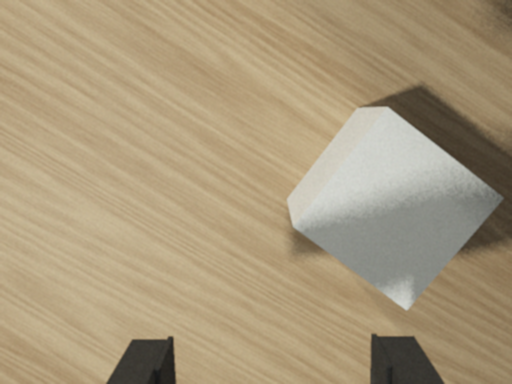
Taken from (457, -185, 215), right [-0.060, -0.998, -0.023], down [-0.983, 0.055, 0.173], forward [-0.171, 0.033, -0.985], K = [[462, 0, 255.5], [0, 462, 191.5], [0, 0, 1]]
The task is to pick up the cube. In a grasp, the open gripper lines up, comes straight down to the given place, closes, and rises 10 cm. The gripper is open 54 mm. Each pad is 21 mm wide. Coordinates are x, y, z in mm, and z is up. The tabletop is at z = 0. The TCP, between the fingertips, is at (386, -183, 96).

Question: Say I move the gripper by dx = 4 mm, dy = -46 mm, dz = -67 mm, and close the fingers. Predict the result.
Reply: It slips out as the fingers close.

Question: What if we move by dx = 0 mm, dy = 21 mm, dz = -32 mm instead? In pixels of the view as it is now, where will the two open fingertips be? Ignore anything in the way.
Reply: (134, 322) and (289, 320)

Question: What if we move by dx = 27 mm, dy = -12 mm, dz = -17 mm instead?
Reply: (217, 258) and (396, 255)

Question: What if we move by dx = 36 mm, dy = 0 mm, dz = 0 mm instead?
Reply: (163, 246) and (367, 243)

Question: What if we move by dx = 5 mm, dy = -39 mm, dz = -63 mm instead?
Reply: (300, 269) and (433, 267)

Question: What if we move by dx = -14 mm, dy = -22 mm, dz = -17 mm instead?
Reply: (257, 377) and (427, 375)

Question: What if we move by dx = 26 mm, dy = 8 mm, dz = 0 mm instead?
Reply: (139, 283) and (339, 280)
